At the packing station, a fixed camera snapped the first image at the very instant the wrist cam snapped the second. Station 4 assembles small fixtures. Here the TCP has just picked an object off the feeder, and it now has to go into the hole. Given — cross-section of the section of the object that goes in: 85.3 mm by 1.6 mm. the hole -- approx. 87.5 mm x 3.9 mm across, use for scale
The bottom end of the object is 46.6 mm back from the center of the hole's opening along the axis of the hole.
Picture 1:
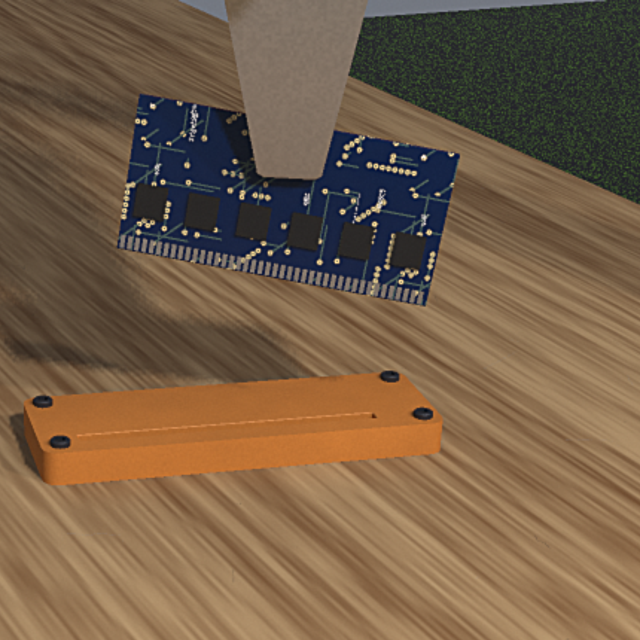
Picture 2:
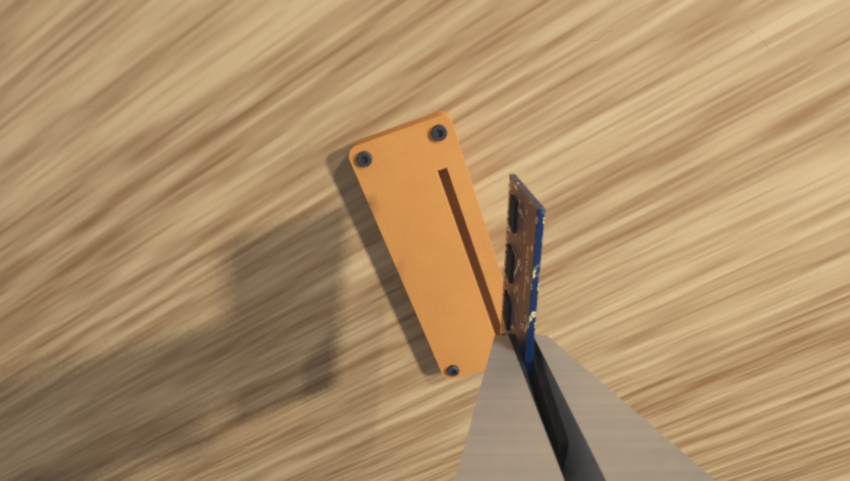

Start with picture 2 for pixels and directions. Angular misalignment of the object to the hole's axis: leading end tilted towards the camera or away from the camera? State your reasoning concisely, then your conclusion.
Leading end at [504, 308]
10 mm back along its center line: [508, 323]
If it were straight, that would be at [509, 327]
The difference has a component of 3.9 px towards the camera
At about 2.76 px/mm, that's 3.9 / 2.76 = 1.4 mm
Its rear end leans asin(1.4 / 10) = 8° that way, so its leading end points away from the camera
Final answer: away

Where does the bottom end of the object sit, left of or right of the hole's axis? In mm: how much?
right, 6.6 mm

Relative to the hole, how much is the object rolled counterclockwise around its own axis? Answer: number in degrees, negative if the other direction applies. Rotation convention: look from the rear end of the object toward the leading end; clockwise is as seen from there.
-19

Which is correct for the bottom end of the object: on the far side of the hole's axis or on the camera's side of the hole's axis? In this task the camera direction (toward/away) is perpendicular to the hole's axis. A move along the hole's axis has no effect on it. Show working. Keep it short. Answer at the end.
Picture 2: leading end at [504, 308], hole at [475, 265]
Picture 1: leading end at [271, 276], hole at [229, 426]
Let g be the gap along the axis, d the offset away from picture 2's camera, and s the offset to the right in picture 2
s ≈ 6.6 mm
In picture 2 it looks 14.9 mm out along the axis: 0.49 g + 0.87 d - 0.03 s = 14.9
In picture 1 it looks 40.8 mm out along the axis: 0.92 g - 0.07 d - 0.39 s = 40.8
Solving: g = 46.5 mm, d = -8.8 mm
Final answer: camera's side

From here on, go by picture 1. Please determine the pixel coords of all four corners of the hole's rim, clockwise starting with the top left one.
[77, 435], [372, 412], [376, 417], [80, 440]

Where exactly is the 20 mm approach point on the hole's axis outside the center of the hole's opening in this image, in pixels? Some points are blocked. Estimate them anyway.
[231, 360]

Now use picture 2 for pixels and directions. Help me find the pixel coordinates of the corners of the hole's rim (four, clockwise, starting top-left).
[436, 171], [446, 168], [506, 344], [498, 346]

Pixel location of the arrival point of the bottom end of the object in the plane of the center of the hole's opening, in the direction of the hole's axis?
[486, 243]

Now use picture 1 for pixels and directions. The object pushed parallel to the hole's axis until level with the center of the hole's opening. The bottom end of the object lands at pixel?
[264, 434]
